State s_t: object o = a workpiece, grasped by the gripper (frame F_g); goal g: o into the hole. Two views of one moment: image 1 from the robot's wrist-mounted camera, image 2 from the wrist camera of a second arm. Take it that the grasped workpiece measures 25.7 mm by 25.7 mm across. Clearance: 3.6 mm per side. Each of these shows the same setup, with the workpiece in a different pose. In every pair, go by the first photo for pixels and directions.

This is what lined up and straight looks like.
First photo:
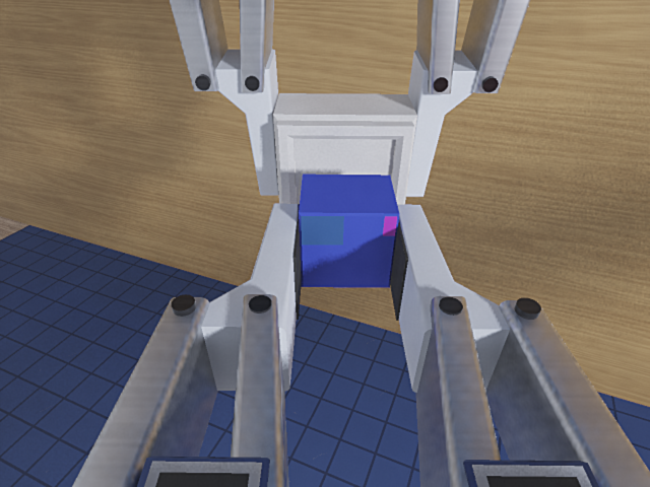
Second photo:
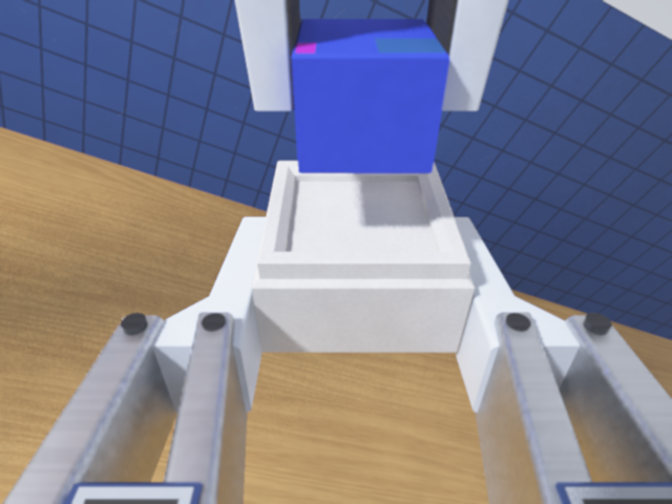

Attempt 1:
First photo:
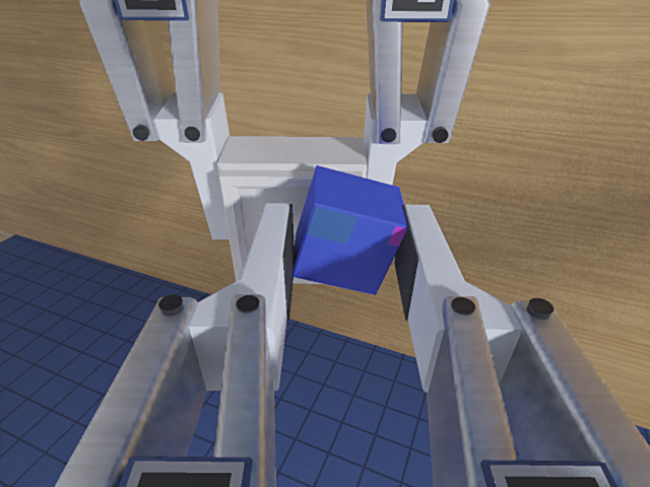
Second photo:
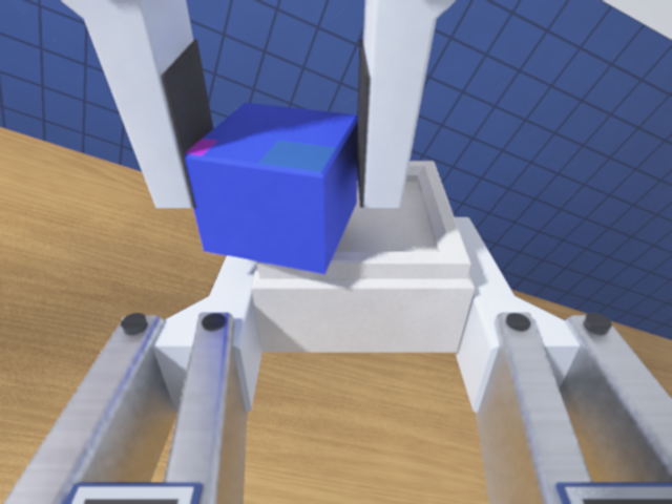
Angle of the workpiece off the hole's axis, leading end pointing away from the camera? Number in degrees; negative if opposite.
0
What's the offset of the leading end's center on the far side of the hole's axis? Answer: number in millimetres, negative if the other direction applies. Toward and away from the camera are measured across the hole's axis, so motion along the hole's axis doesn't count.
-11
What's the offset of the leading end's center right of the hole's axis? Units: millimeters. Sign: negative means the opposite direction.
+16
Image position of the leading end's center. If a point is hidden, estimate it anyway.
(345, 210)
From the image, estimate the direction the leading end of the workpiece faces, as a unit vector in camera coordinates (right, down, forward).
[0.01, -0.61, 0.79]
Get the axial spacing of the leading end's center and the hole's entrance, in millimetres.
0

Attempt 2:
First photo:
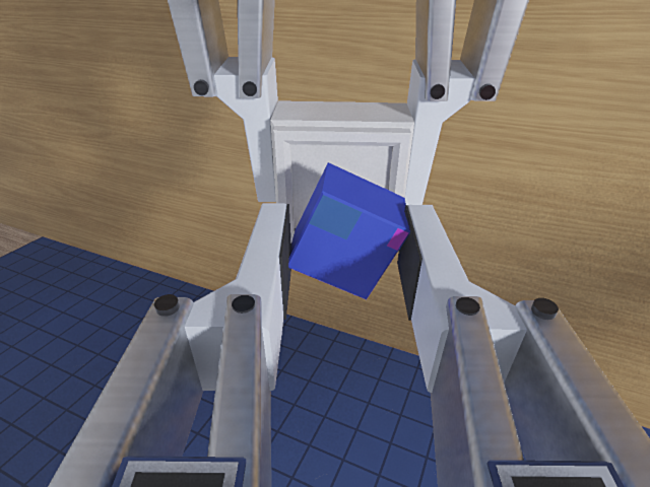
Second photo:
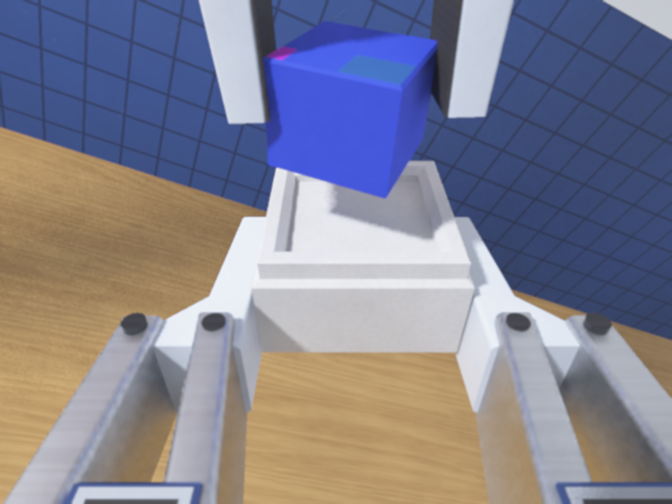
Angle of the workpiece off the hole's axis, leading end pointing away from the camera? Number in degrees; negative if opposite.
+4
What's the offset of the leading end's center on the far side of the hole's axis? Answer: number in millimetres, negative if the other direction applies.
0
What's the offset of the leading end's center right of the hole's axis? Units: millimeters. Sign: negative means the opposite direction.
+3
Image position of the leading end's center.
(348, 213)
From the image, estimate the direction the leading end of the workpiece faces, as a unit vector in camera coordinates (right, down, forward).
[0.08, -0.52, 0.85]
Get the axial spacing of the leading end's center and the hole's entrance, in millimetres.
13

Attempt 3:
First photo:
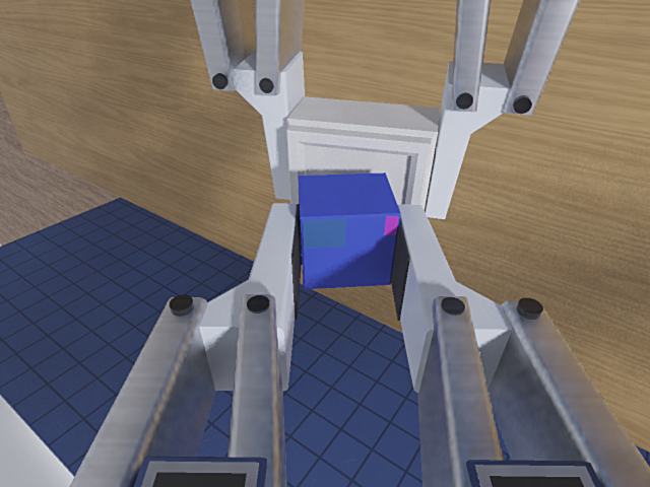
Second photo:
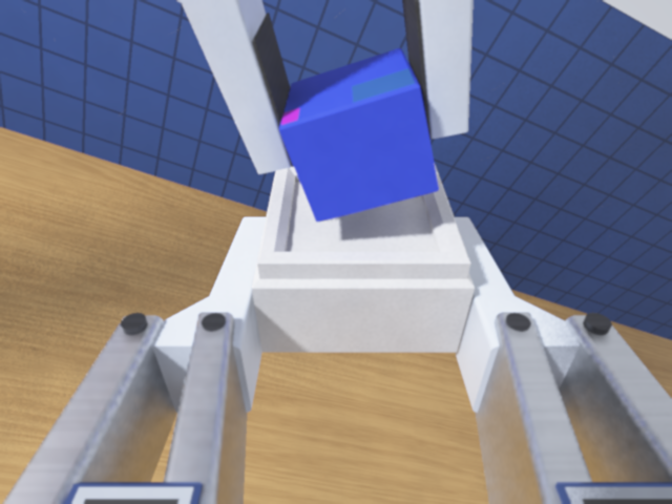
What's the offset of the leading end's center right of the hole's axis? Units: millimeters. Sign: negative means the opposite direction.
-3
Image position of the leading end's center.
(340, 209)
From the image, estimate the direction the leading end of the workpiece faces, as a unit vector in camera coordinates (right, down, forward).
[-0.07, -0.63, 0.77]
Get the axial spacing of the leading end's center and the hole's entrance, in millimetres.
7

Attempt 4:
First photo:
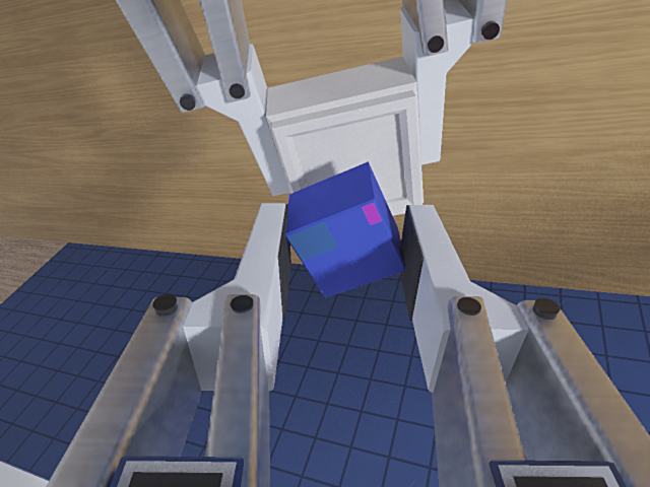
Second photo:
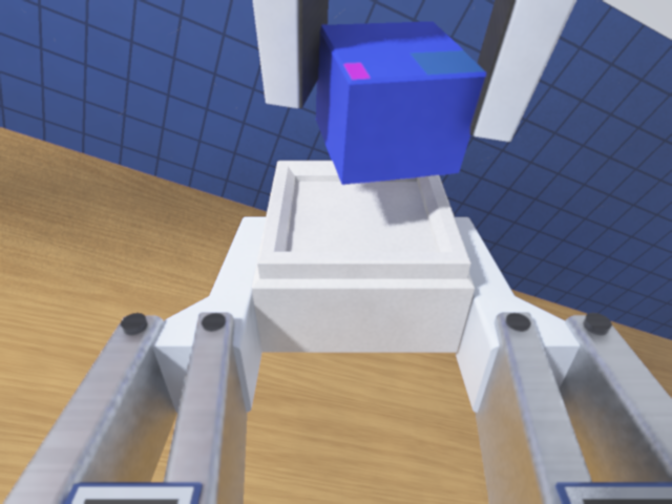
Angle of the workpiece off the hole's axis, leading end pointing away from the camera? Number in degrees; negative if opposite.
+7
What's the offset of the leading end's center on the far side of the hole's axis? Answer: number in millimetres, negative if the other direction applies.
+5
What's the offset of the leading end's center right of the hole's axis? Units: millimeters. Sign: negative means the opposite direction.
-5
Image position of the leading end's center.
(345, 210)
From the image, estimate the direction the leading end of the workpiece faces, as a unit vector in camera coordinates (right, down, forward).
[0.01, -0.61, 0.79]
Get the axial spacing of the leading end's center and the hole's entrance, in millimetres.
12

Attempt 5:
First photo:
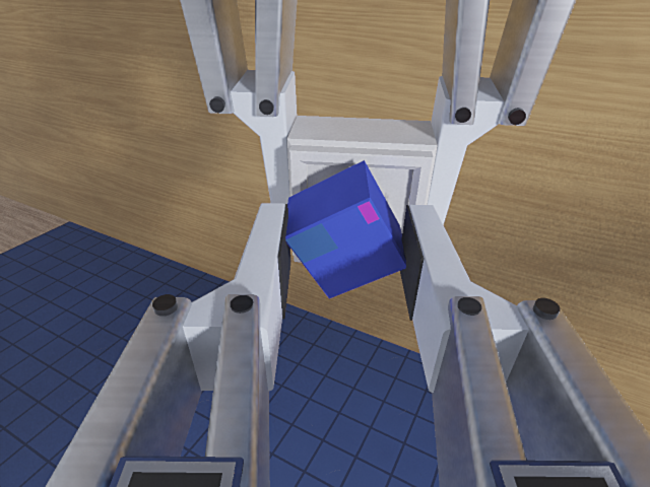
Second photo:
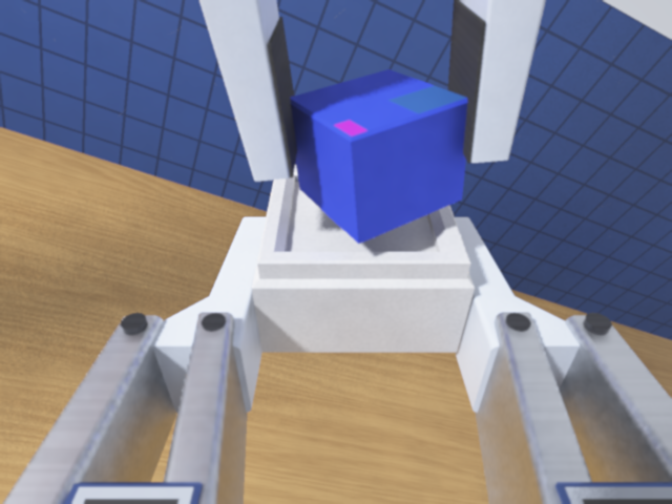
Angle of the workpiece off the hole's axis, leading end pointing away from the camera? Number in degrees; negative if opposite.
-1
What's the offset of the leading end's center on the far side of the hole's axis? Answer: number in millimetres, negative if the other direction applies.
-4
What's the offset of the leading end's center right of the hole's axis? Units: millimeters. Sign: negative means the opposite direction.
-4
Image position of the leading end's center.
(345, 210)
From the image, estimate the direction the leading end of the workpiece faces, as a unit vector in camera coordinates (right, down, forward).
[0.01, -0.61, 0.79]
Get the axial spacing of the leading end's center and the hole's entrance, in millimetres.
5
